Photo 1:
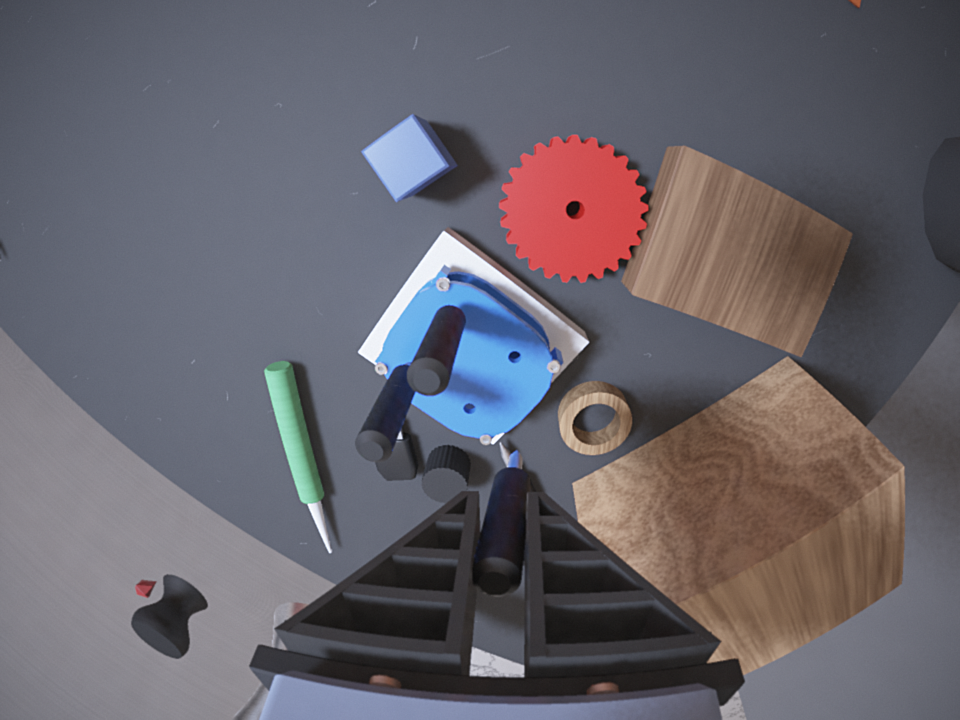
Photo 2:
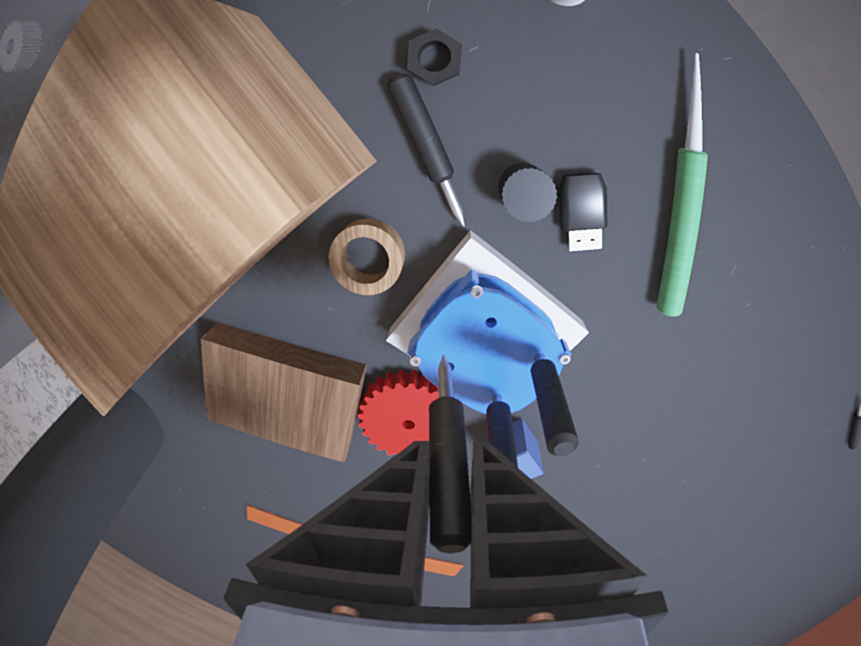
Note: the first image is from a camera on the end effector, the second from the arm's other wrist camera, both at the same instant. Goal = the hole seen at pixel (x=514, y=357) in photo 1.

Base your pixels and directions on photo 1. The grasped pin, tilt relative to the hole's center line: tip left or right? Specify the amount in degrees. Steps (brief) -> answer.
Tip at (517, 451)
50 mm back along its center line: (502, 539)
If it were straight, that would be at (516, 571)
The difference has a component of 14.1 px left
At about 4.37 px/mm, that's 14.1 / 4.37 = 3.2 mm
Its rear end leans asin(3.2 / 50) = 4° that way, so its tip points right
Final answer: Right, 4°
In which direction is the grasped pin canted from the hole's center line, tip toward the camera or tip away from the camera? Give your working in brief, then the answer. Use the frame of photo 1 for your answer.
If it were straight, the grasped pin would be seen about 35° from end-on
It's seen about 24° from end-on
Its rear end leans 35 - 24 = 11° toward the camera, so its tip points away from the camera
Final answer: Away
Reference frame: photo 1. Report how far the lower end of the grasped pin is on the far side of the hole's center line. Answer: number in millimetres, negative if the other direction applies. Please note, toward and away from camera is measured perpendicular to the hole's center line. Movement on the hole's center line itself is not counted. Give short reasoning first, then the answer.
Photo 1: tip at (517, 451), hole at (514, 357)
Photo 2: tip at (443, 354), hole at (448, 366)
Let g be the gap along the axis, d the offset away from photo 1's camera, and s the offset to the right in photo 1
s ≈ 0.7 mm
In photo 1 it looks 30.1 mm out along the axis: 0.4 g + 0.92 d = 30.1
In photo 2 it looks -3.9 mm out along the axis: 0.57 g - 0.82 d + 0.05 s = -3.9
Solving: g = 24.7 mm, d = 22.0 mm
Final answer: 22.0
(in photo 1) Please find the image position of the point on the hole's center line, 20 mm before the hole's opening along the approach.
(514, 383)
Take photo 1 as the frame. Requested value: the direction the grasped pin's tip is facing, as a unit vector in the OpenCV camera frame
[0.14, -0.22, 0.97]
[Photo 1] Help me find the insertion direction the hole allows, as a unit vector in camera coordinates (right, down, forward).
[0.07, -0.41, 0.91]
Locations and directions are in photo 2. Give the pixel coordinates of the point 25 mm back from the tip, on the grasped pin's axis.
(446, 414)
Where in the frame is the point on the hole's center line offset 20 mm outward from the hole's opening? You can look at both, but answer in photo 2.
(447, 397)
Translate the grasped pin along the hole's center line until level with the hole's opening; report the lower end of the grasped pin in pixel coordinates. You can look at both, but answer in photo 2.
(445, 319)
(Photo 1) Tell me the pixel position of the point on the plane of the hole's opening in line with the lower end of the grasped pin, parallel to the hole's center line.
(516, 412)
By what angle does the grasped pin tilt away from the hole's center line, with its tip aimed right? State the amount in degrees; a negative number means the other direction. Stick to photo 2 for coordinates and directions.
-4
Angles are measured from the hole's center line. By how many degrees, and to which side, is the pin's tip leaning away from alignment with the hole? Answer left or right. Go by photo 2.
4 degrees, left
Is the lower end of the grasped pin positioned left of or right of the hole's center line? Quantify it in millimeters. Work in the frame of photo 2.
Left, 2.2 mm
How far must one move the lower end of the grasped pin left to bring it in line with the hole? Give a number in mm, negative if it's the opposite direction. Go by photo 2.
-2.2
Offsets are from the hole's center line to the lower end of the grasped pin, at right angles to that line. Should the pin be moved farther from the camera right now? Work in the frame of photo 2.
Yes
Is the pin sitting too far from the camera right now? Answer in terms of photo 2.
No
